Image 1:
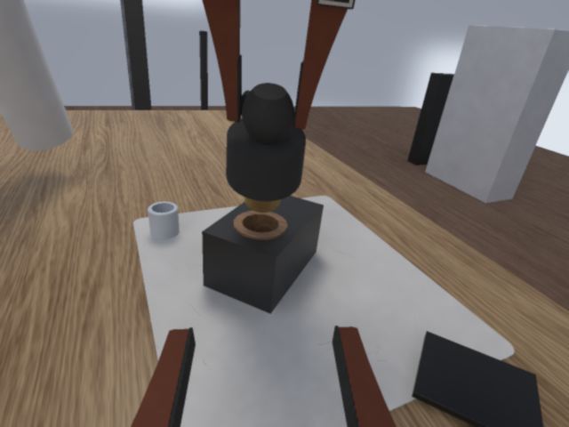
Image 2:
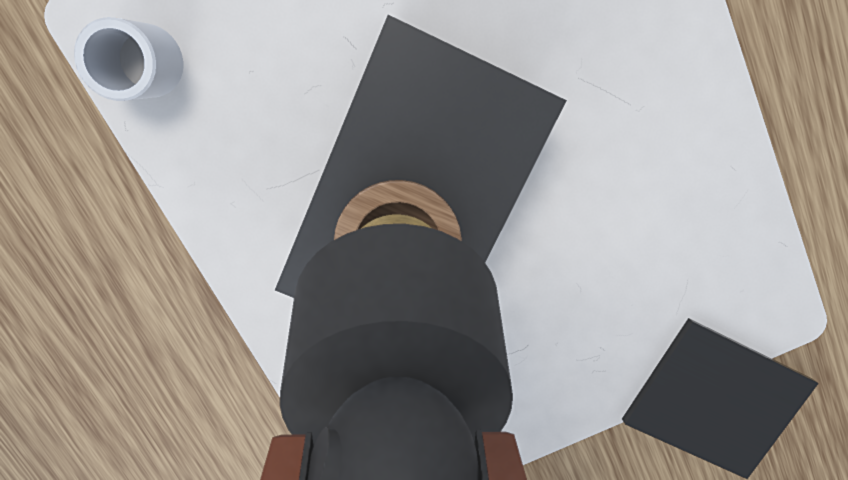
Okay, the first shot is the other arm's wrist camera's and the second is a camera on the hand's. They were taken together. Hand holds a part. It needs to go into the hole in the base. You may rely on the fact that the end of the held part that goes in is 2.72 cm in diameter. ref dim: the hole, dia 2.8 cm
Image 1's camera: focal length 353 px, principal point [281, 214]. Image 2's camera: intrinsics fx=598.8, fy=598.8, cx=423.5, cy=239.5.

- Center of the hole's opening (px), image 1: [260, 222]
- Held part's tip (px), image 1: [262, 200]
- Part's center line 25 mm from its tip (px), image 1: [264, 175]
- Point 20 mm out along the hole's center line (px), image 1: [262, 199]
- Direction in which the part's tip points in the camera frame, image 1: [-0.09, 0.68, 0.73]
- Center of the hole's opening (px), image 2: [397, 244]
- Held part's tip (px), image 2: [396, 251]
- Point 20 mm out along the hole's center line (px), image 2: [396, 263]
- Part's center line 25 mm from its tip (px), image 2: [396, 307]
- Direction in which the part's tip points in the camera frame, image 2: [-0.04, -0.57, 0.82]
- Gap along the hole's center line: 17.9 mm
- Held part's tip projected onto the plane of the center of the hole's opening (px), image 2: [397, 235]
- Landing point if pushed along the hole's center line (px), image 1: [260, 220]
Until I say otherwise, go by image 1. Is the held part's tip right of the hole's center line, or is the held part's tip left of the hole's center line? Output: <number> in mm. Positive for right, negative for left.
0.1
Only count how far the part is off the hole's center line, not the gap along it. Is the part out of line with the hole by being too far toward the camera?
No
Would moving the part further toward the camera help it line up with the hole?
Yes
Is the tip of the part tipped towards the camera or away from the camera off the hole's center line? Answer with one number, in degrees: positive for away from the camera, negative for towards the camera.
19
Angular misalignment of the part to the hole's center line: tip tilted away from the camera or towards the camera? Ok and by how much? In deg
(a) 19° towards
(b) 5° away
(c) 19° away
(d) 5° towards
c
